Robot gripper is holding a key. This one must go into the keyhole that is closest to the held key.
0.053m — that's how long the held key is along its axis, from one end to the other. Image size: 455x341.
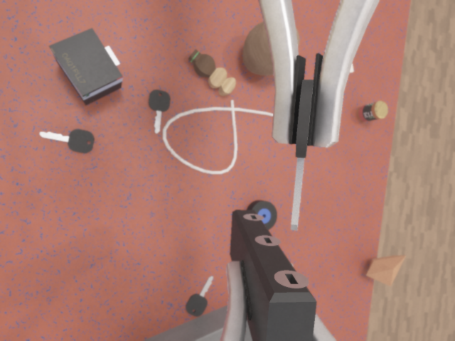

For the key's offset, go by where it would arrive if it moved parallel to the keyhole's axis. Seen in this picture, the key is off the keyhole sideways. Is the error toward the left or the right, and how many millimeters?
Toward the left, 0.7 mm

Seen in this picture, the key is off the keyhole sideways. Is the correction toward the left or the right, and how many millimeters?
Toward the right, 0.7 mm

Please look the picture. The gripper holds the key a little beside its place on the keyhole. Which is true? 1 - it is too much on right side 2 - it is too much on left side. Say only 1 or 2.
2

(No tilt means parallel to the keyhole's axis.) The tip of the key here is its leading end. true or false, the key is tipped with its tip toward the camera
false

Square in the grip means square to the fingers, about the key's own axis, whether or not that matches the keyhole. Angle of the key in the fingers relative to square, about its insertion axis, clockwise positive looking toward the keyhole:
-21°

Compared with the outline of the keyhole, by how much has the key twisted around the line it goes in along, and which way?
Clockwise, 22°.

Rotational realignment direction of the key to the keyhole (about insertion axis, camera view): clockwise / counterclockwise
counterclockwise

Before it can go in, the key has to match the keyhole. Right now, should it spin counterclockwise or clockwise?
counterclockwise

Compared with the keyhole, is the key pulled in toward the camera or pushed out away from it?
Pushed out

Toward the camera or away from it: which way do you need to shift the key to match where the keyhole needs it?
Toward
